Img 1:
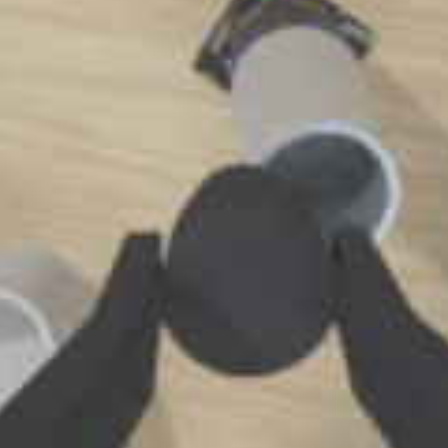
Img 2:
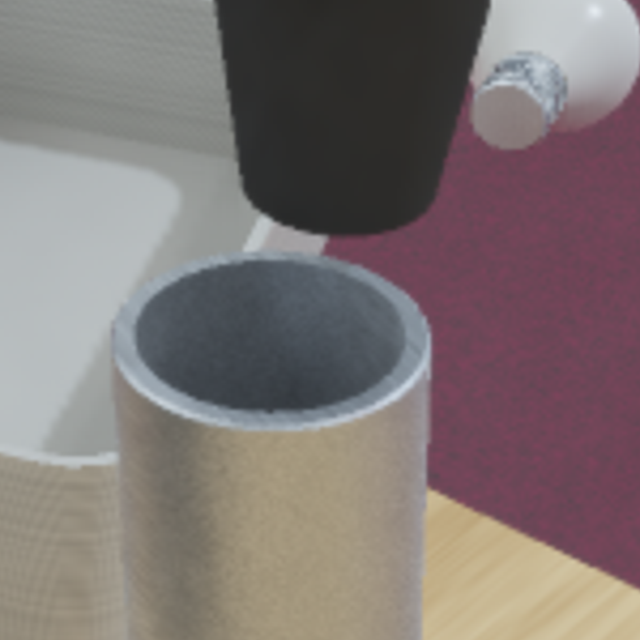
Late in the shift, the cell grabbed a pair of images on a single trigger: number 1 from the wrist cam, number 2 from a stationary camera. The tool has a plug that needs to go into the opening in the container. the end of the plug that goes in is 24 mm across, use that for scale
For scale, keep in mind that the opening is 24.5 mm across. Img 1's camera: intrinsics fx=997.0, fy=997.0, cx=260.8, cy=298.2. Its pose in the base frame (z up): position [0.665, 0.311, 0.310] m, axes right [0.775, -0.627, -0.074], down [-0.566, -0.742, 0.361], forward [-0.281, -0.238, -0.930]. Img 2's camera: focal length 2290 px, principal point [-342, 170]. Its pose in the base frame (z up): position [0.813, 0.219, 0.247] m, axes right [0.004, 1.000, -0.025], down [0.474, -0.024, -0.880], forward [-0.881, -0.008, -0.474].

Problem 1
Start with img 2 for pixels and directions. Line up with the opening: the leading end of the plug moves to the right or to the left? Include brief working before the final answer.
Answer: Tip at [337, 182], opening at [267, 332]
Gap along the axis ≈ 7.8 mm
Pushed straight in, it lands at [337, 251]
Its miss has a component of 69.5 px to the right
Scale that way ≈ 10.92 px/mm
Offset = 69.5 / 10.92 = 6.4 mm
Answer: left

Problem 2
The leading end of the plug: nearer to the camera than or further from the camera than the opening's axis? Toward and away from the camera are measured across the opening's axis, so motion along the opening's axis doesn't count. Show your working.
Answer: Img 2: tip at [337, 182], opening at [267, 332]
Img 1: tip at [241, 212], opening at [323, 196]
Let g be the gap along the axis, d the offset away from img 2's camera, and s the offset to the right in img 2
s ≈ 6.4 mm
In img 2 it looks 14.4 mm out along the axis: 0.82 g + 0.58 d - 0.01 s = 14.4
In img 1 it looks -14.9 mm across the axis (right is positive): -0.98 d - 0.18 s = -14.9
Solving: g = 7.7 mm, d = 14.0 mm
Answer: further

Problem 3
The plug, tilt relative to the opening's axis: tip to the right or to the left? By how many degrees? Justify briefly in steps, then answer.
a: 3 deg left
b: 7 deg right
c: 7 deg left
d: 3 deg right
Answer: Tip at [337, 182]
10 mm back along its center line: [343, 93]
If it were straight, that would be at [338, 91]
The difference has a component of 5.1 px to the right
At about 11.18 px/mm, that's 5.1 / 11.18 = 0.5 mm
Its tail end leans asin(0.5 / 10) = 3° that way, so its tip points to the left
Answer: a
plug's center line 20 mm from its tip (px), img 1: [244, 249]
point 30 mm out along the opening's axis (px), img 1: [339, 259]
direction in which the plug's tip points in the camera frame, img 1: [-0.05, -0.37, 0.93]
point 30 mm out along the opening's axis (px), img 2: [264, 49]
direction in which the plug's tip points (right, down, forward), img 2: [0.11, 0.83, 0.55]
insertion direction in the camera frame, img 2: [0.14, 0.85, 0.50]
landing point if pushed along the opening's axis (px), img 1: [240, 198]

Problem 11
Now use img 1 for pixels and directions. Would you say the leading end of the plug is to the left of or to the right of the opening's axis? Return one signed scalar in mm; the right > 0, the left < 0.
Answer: -15.2
